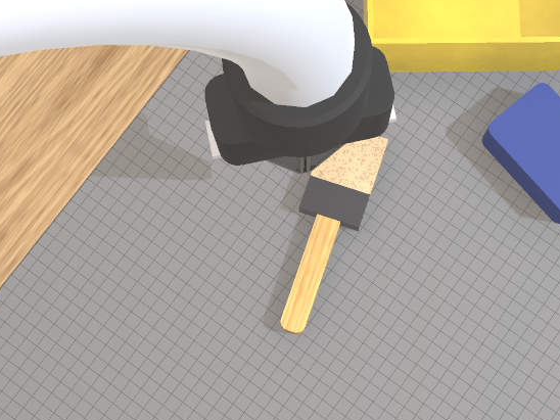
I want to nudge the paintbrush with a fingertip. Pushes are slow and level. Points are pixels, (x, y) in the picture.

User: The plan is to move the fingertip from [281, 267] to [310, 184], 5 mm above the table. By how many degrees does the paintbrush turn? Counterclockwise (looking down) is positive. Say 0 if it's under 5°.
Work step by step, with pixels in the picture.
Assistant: In the picture, it goes mostly up.
The center of mass is at [331, 212].
The push's line passes left of the center of mass.
Pushing up, left of the center of mass, turns it clockwise.
Answer: -16
